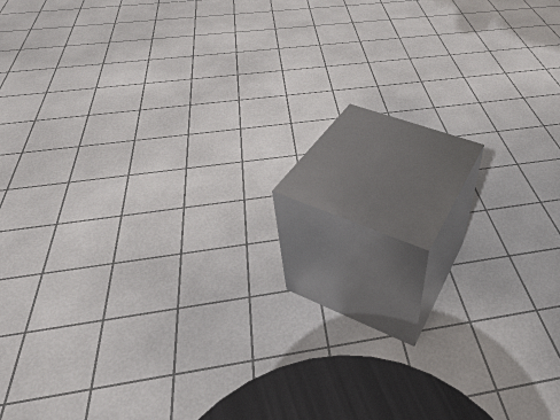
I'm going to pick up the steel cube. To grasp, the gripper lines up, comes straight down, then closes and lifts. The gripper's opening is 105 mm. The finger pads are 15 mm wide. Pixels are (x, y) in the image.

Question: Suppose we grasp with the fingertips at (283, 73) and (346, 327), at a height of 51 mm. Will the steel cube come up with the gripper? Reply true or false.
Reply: false
